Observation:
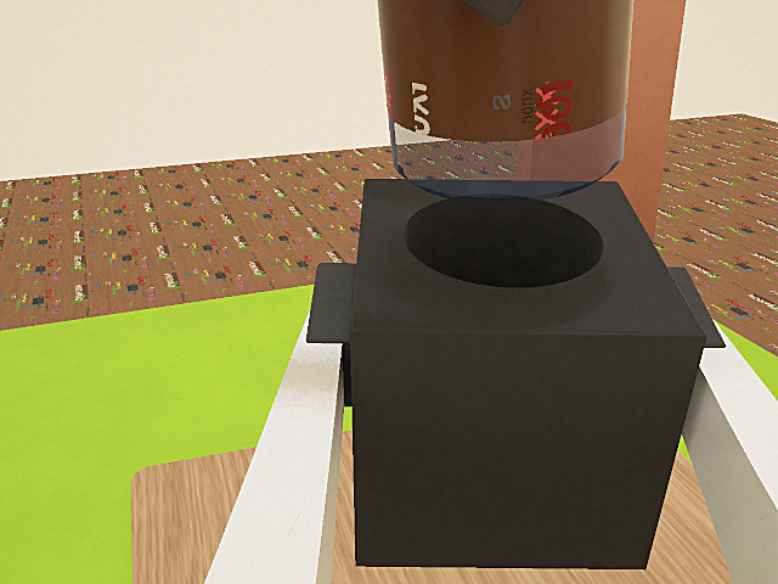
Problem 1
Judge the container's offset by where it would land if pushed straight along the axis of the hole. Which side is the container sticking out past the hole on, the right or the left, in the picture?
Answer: left
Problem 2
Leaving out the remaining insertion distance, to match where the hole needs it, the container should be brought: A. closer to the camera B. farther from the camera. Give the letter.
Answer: B
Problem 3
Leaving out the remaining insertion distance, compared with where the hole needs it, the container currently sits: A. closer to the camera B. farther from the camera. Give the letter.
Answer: A
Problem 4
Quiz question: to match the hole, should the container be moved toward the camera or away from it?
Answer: Away from it
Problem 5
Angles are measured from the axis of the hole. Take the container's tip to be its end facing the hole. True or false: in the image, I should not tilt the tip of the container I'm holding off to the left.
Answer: False
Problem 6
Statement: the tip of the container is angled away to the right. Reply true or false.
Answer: true
